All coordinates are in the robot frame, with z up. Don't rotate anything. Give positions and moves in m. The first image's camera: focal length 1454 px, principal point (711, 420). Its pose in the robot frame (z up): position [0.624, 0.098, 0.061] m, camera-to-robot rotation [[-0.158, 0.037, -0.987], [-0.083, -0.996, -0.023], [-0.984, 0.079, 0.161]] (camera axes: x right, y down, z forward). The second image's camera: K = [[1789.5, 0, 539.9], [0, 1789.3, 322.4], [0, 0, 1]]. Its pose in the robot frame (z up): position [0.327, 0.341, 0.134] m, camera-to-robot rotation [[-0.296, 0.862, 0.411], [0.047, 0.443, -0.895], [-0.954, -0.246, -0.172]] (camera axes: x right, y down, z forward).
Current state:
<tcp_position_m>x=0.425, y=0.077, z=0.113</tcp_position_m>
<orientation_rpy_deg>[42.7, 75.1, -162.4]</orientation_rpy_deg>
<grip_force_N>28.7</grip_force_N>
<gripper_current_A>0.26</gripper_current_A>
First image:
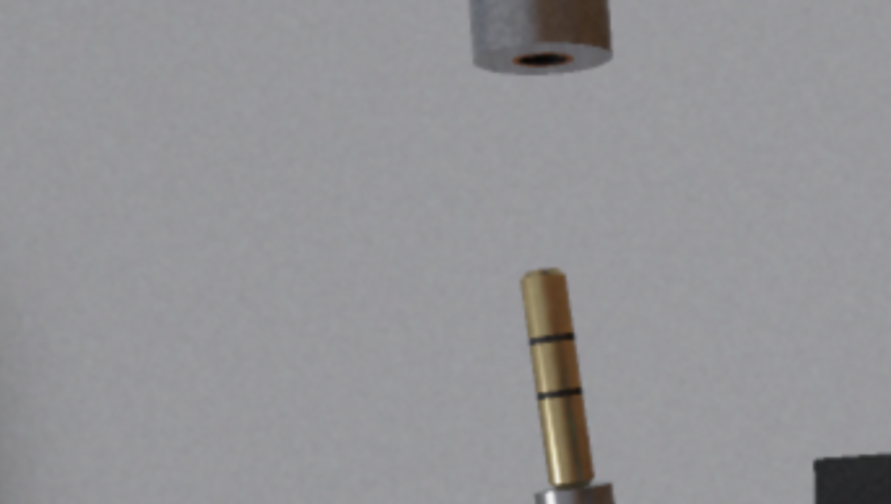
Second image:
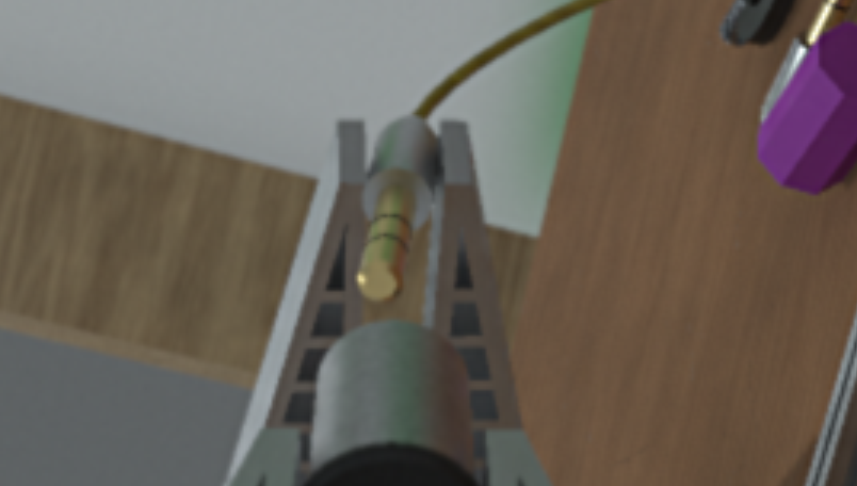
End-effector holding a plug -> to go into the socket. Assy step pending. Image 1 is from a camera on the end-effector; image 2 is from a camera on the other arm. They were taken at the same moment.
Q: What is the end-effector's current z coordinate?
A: 0.113
